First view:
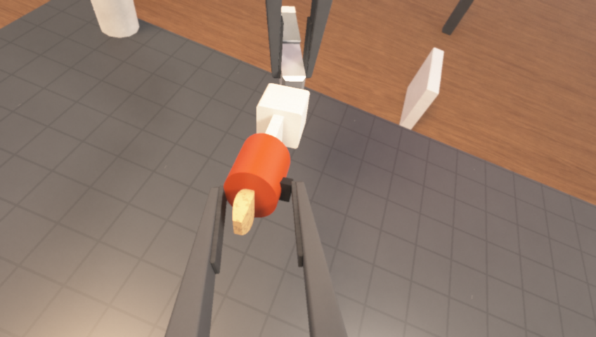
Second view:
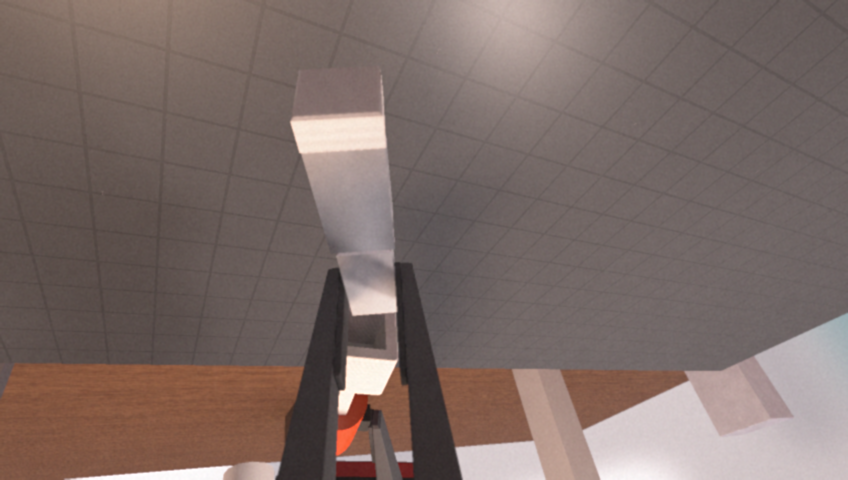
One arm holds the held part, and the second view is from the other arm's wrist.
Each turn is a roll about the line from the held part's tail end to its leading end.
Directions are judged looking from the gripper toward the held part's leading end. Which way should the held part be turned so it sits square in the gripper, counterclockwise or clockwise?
counterclockwise
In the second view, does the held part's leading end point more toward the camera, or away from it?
toward
